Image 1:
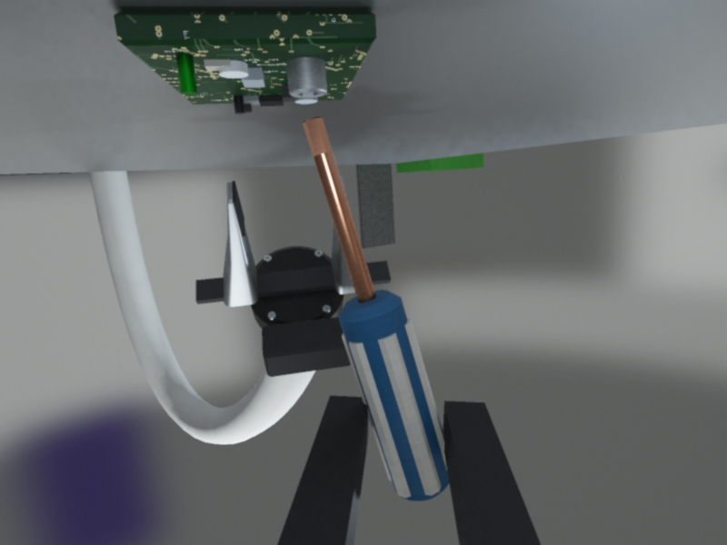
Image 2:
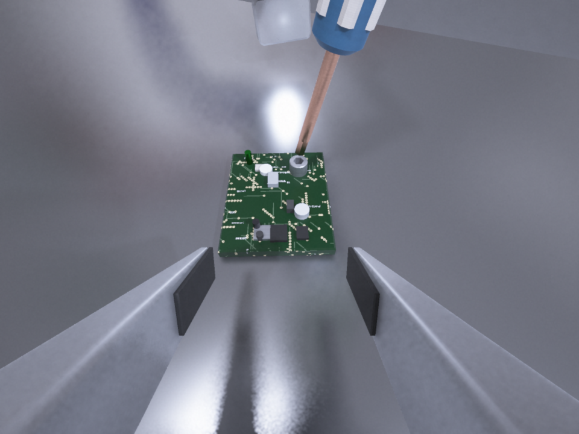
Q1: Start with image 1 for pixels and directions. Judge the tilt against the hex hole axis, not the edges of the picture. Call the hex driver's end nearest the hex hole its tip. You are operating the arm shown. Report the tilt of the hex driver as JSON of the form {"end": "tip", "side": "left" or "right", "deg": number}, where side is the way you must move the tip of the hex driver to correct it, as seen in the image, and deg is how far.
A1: {"end": "tip", "side": "right", "deg": 13}
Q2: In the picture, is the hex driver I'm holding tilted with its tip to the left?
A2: Yes
